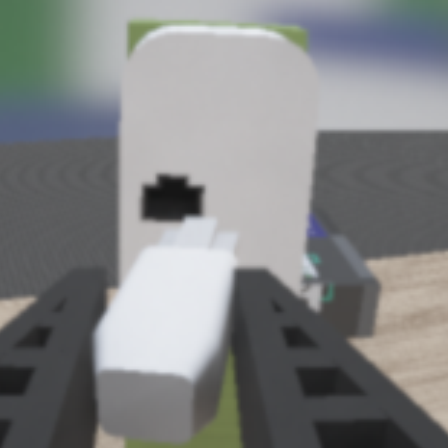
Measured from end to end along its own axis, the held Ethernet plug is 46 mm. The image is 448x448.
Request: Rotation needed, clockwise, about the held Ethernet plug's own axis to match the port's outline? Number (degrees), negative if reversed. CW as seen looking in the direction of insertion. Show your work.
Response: Across its leading end, its midline runs from (166, 248) to (237, 251)
Matched to the port, that would run from (166, 246) to (237, 253)
So it's rolled about 2° anticlockwise
Answer: 2

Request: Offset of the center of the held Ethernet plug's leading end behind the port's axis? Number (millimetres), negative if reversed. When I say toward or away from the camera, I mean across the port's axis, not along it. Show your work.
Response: Leading end at (202, 249), port at (172, 203)
Gap along the axis ≈ 39.0 mm
Pushed straight in, it lands at (197, 183)
Its miss has a component of 19.5 px toward the viewer
Scale that way ≈ 4.43 px/mm
Offset = 19.5 / 4.43 = 4.4 mm
Answer: -4.4

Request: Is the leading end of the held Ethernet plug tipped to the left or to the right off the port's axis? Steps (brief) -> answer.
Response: Leading end at (202, 249)
30 mm back along its center line: (171, 334)
If it were straight, that would be at (208, 339)
The difference has a component of 37.3 px to the left
At about 8.12 px/mm, that's 37.3 / 8.12 = 4.6 mm
Its tail end leans asin(4.6 / 30) = 9° that way, so its leading end points to the right
Answer: Right

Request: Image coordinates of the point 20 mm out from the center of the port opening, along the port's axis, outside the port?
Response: (171, 235)

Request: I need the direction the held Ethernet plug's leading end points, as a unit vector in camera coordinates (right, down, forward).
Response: [0.15, -0.37, 0.92]

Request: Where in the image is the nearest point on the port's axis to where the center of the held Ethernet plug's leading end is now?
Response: (169, 275)
